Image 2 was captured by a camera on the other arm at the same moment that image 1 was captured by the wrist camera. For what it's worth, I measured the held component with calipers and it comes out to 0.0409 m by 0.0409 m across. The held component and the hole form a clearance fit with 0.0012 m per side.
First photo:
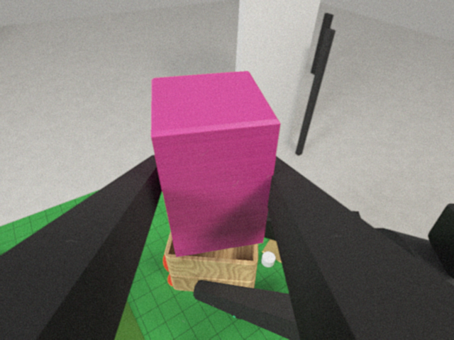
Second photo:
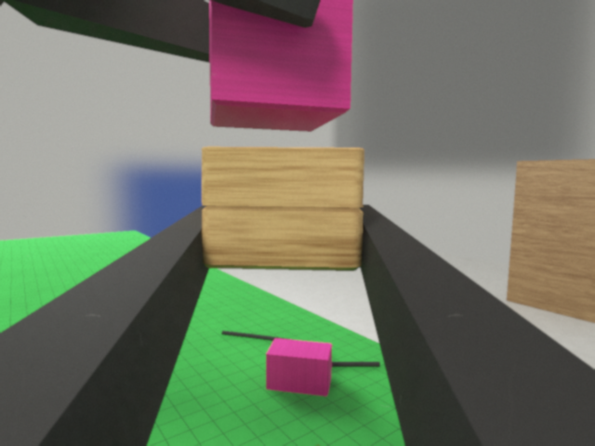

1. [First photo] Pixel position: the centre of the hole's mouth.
(215, 223)

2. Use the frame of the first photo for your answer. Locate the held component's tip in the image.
(213, 217)

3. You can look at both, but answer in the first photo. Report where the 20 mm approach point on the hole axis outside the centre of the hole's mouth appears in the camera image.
(214, 198)

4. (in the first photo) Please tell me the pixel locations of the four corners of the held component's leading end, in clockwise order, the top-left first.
(174, 195), (241, 186), (259, 242), (178, 255)

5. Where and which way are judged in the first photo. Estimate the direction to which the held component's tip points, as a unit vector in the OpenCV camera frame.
[0.00, 0.75, 0.66]

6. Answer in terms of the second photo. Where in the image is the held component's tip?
(272, 120)

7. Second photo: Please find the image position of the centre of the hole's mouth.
(287, 154)

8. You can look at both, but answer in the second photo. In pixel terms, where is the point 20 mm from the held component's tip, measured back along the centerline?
(272, 60)

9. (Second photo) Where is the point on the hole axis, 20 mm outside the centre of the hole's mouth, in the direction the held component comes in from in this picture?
(287, 95)

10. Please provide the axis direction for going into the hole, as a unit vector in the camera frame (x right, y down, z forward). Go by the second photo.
[-0.01, 1.00, 0.08]

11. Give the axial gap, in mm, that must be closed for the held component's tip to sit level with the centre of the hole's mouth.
11.5 mm

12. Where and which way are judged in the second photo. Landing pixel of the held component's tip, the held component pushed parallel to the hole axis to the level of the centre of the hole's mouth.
(271, 154)

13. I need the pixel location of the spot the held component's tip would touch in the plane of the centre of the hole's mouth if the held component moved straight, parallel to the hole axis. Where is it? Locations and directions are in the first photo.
(214, 230)

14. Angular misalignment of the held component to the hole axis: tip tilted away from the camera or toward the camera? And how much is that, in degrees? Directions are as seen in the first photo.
0°

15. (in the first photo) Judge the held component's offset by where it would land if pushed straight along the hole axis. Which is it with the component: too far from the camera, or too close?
Too close to the camera, 5.2 mm.

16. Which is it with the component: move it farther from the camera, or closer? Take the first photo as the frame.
Move it farther from the camera, 5.2 mm.

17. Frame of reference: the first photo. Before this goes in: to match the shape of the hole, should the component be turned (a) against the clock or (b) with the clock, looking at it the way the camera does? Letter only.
b

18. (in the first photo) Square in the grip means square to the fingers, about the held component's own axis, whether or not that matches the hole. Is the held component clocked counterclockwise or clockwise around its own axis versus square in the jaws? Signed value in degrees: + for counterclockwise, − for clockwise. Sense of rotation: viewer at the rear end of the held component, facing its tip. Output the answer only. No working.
+9
